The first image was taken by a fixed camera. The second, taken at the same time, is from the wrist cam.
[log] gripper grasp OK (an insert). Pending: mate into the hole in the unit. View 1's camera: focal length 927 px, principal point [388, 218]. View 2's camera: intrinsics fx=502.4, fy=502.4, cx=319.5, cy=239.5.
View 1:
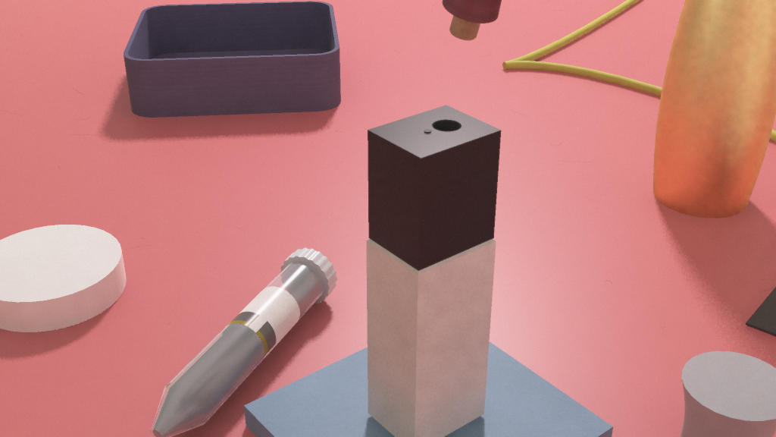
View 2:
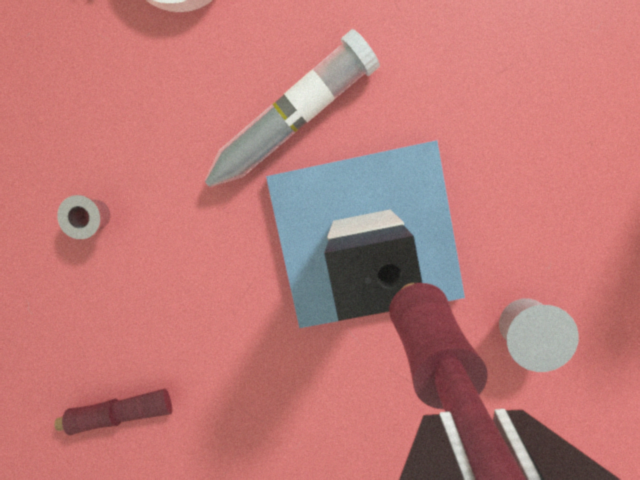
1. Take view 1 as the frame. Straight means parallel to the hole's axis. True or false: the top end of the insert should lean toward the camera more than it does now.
False
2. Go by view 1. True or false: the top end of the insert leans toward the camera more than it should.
True
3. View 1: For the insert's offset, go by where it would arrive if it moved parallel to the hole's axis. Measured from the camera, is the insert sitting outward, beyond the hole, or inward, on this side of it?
Outward
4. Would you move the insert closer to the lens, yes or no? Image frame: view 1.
Yes
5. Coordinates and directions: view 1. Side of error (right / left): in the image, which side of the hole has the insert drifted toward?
Right
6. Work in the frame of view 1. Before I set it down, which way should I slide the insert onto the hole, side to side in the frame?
Left
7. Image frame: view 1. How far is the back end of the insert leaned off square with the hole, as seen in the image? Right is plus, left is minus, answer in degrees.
13°
